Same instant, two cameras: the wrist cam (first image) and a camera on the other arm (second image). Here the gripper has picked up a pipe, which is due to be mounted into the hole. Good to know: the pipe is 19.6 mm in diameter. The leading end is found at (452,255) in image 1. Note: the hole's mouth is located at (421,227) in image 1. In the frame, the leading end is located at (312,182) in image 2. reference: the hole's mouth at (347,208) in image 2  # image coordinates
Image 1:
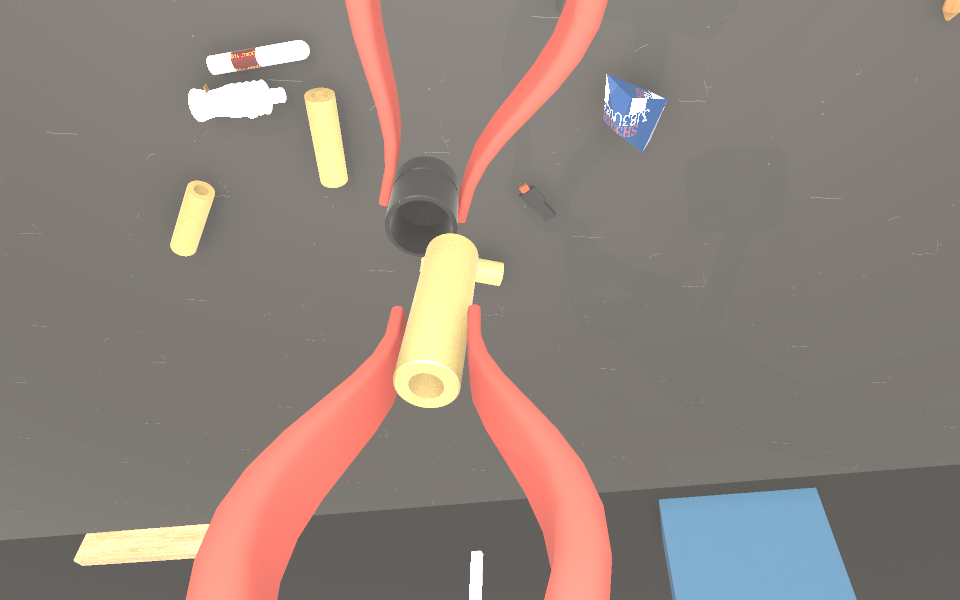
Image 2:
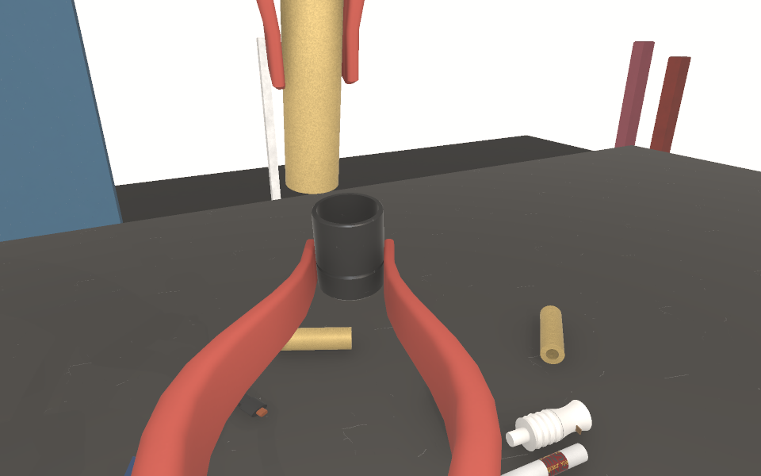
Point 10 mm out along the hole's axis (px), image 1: (419,242)
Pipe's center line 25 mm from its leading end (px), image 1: (444,296)
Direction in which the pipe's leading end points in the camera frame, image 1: [0.08, -0.61, 0.79]
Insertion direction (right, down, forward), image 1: [-0.01, -0.61, 0.79]
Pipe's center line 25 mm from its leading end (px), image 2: (312,116)
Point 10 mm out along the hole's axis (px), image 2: (346,184)
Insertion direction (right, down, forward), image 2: [0.01, 0.85, 0.52]
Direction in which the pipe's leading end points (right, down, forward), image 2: [-0.07, 0.86, 0.50]
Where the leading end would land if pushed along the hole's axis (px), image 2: (314,204)
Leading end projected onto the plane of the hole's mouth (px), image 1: (452,242)
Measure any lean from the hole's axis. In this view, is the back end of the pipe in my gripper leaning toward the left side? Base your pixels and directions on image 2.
No
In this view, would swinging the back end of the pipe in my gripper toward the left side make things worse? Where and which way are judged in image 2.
No
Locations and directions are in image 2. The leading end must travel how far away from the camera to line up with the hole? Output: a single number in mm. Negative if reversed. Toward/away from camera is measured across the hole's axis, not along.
-5.1
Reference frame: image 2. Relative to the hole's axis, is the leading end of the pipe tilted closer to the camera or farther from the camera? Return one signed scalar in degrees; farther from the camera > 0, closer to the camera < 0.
-0.7
